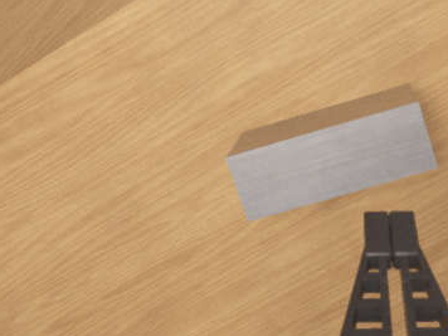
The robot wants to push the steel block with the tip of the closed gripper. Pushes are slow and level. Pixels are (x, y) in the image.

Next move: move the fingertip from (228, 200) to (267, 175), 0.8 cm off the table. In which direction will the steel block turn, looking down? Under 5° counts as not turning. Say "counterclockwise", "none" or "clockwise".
none
